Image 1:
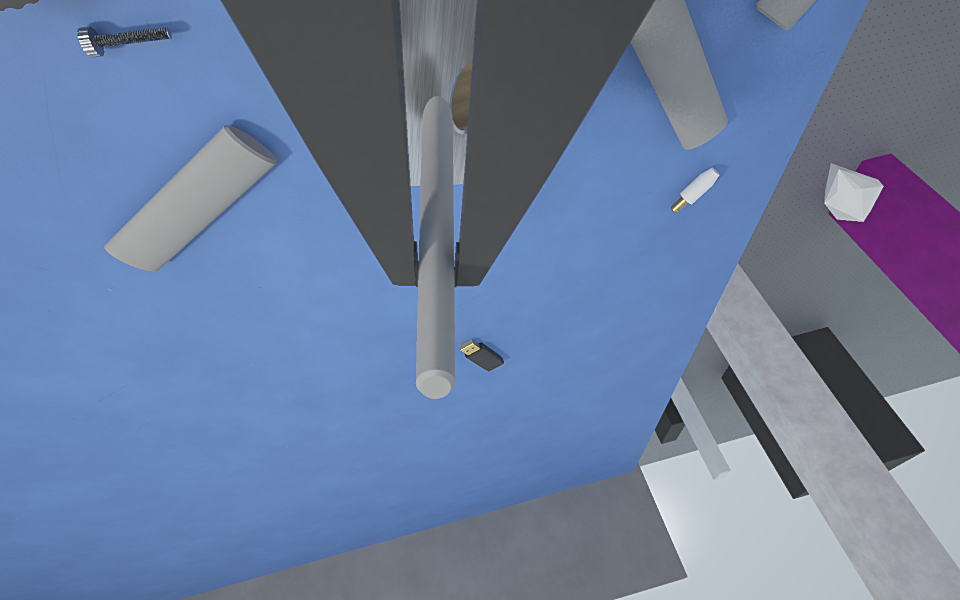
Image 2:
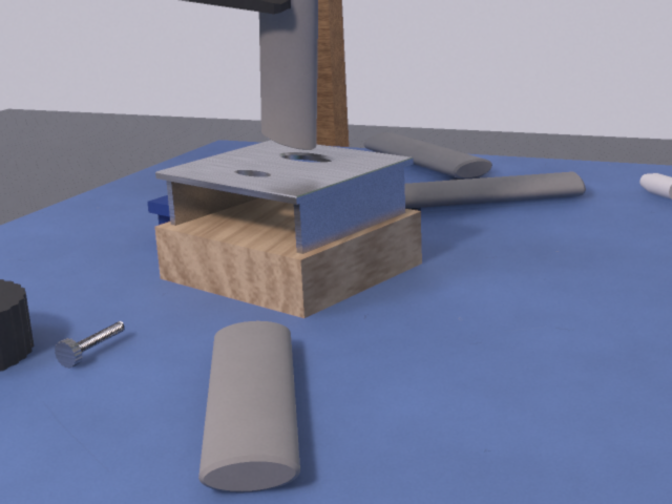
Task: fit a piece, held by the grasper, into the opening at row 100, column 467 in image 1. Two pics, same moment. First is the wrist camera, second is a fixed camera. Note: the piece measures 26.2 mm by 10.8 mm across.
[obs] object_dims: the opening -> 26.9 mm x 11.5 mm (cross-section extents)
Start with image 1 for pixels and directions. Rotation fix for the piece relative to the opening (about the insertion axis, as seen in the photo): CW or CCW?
CW
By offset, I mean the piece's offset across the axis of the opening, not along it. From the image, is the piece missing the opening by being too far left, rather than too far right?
Yes
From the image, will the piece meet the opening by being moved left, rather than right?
No
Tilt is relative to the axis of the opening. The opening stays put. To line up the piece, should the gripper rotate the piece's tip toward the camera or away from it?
Rotate the tip 9° away from the camera.
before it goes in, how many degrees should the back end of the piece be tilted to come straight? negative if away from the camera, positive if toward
+9°
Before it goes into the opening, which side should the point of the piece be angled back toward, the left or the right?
It should be angled back toward the left.
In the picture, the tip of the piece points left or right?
right
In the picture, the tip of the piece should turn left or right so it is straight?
left
